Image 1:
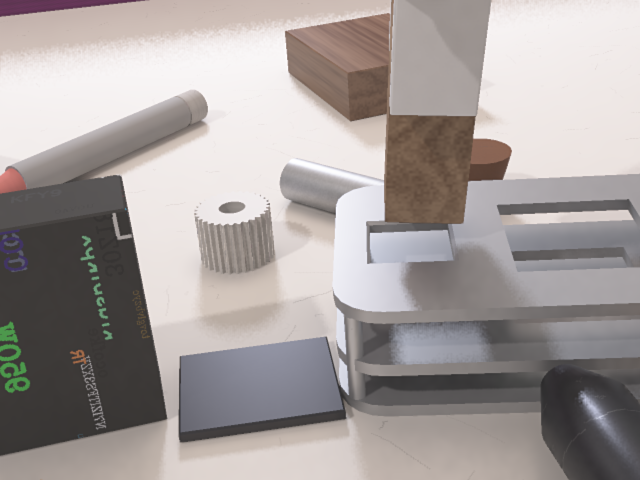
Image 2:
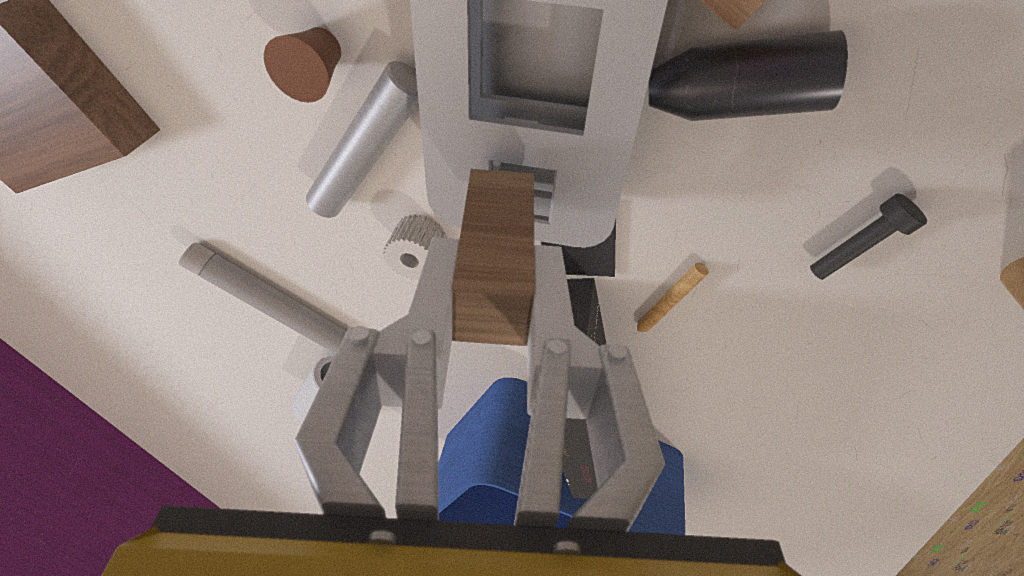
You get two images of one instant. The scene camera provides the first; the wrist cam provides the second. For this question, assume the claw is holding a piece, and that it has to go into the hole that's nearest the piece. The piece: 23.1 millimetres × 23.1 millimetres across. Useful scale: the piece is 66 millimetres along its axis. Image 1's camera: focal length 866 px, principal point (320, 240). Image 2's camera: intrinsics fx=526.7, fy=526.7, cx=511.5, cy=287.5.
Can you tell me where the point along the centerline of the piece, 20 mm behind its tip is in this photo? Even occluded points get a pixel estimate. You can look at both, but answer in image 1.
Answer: (426, 146)
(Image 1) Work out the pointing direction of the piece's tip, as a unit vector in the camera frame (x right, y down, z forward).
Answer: [0.01, 0.78, 0.62]
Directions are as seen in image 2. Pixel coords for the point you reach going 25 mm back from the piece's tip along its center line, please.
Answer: (497, 235)
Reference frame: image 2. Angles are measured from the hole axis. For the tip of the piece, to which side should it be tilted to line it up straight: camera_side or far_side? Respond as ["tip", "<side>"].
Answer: ["tip", "camera_side"]
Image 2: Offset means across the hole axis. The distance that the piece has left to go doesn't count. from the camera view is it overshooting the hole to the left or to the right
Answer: to the left
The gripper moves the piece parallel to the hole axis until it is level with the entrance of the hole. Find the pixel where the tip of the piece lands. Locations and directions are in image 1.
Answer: (422, 229)
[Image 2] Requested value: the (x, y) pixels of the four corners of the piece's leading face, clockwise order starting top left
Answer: (474, 170), (530, 174), (524, 220), (472, 216)
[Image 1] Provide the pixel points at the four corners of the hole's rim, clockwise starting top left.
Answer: (369, 222), (447, 219), (455, 258), (370, 261)
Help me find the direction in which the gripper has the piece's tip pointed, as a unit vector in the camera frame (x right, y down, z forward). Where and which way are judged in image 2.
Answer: [0.02, -0.68, 0.73]
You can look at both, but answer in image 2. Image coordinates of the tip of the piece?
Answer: (500, 196)
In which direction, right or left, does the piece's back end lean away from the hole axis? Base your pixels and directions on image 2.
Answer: right
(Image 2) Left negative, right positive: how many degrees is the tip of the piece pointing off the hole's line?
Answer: -9°
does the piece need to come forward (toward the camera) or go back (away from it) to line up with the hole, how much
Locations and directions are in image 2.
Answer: back, 2.5 mm
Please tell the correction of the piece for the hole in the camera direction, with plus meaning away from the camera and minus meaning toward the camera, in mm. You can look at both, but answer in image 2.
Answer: +2.5 mm
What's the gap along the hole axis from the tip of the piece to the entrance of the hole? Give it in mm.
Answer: 9.2 mm
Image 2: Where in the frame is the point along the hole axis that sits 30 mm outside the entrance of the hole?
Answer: (505, 241)
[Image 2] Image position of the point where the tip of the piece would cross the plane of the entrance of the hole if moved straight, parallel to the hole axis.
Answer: (505, 182)
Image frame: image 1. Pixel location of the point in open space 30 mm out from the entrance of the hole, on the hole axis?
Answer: (408, 148)
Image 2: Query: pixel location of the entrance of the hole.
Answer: (520, 193)
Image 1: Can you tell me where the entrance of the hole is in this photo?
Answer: (410, 239)
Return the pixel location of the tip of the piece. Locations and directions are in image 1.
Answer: (422, 202)
